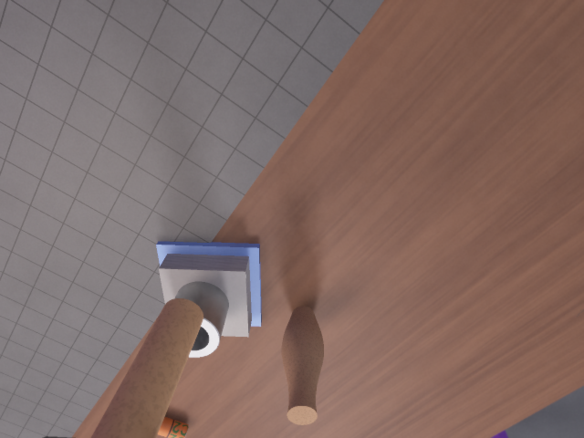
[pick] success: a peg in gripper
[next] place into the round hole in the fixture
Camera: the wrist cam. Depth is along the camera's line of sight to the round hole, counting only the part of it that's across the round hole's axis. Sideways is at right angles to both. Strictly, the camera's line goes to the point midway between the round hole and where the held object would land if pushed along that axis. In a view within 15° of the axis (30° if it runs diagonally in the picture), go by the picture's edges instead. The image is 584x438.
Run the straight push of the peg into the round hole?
No. Tilt the peg's tail end 2° right, pivoting on its tip. Shift the peg 6 mm right and 14 mm away from the camera. Then guide it straight in.
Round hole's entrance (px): (190, 337)
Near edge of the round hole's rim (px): (195, 323)
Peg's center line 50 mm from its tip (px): (127, 431)
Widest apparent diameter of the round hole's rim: 40 px
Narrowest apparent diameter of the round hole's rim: 28 px
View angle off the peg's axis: 46°
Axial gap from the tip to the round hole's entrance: 2 mm
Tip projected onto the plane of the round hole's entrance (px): (185, 309)
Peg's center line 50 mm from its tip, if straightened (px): (134, 432)
